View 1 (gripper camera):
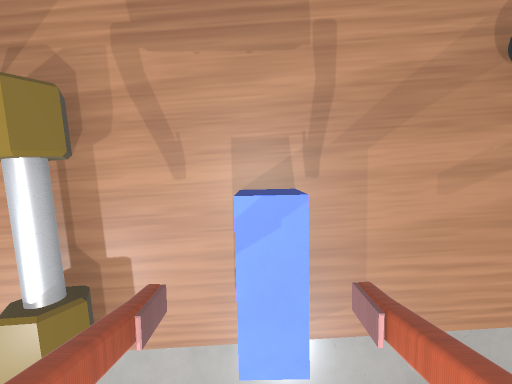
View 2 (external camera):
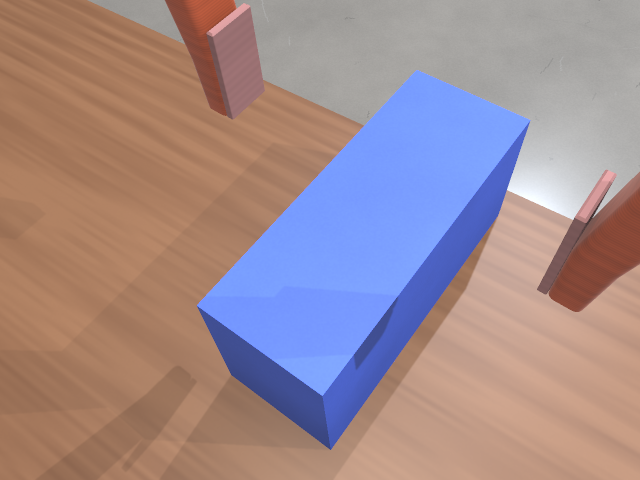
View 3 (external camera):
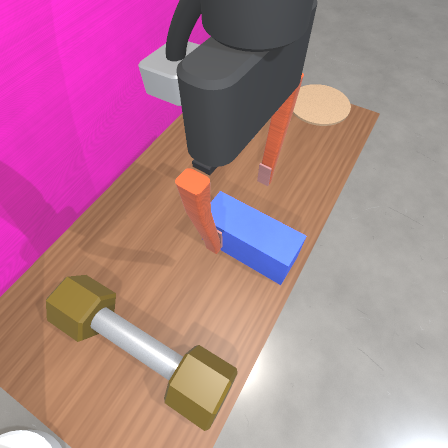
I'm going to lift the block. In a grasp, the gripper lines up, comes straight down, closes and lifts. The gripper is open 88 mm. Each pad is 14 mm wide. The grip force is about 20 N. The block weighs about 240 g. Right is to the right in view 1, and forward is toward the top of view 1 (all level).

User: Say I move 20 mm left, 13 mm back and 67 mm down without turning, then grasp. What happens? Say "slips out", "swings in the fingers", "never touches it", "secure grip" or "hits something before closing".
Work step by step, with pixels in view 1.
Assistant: Open fingertips: [172, 271] and [291, 269]
Their height above the table: 16 mm
Way in: a finger hits the block at [300, 283].
Answer: hits something before closing
